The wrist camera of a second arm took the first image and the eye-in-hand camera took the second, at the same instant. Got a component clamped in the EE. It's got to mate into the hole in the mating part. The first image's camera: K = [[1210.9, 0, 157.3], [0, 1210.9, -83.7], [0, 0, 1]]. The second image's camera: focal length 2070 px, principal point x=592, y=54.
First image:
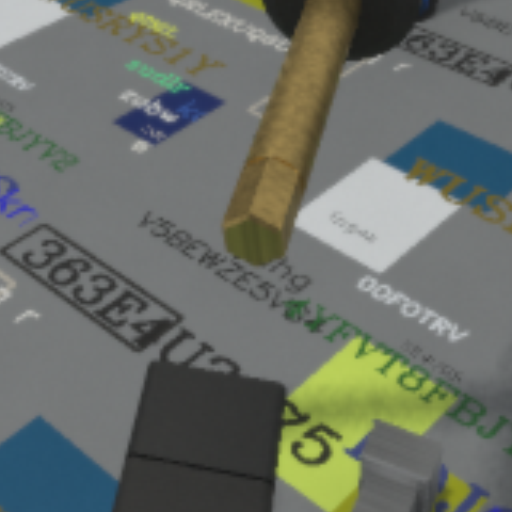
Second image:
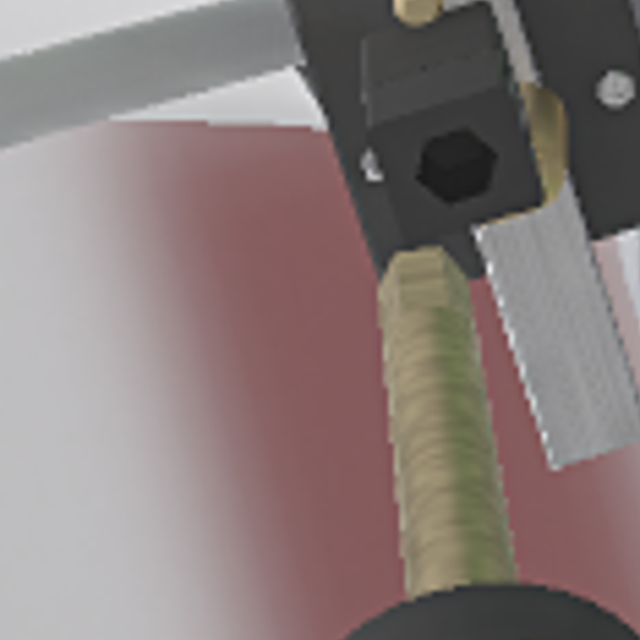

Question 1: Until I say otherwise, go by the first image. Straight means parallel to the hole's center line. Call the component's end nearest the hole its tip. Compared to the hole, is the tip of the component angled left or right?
Left.
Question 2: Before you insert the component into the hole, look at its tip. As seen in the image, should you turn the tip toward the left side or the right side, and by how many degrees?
The right side, 6 degrees
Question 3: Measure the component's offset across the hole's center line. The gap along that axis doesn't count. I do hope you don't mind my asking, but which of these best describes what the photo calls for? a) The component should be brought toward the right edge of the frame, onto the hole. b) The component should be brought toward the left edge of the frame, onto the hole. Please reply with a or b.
b
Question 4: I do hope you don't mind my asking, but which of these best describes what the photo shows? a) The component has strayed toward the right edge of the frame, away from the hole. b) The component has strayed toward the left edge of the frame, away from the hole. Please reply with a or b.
a
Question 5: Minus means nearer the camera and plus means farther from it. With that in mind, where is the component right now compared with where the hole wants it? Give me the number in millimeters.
-4.4 mm
